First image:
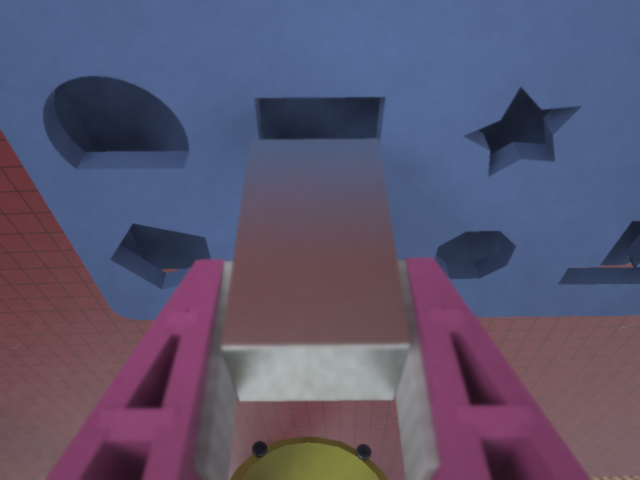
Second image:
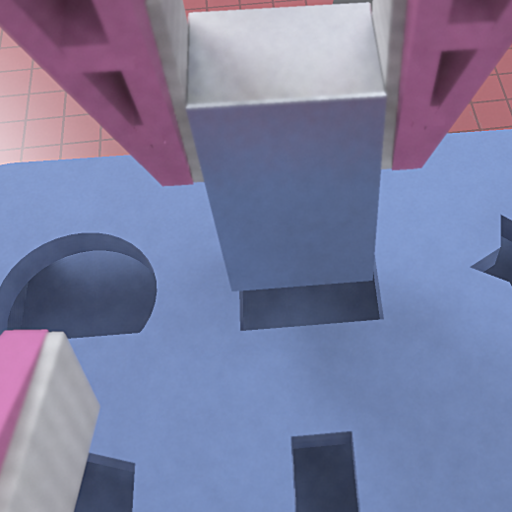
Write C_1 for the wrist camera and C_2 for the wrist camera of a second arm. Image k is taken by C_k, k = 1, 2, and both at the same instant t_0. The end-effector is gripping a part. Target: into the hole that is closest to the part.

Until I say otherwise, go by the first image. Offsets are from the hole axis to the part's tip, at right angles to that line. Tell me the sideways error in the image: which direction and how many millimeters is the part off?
Left, 1.2 mm
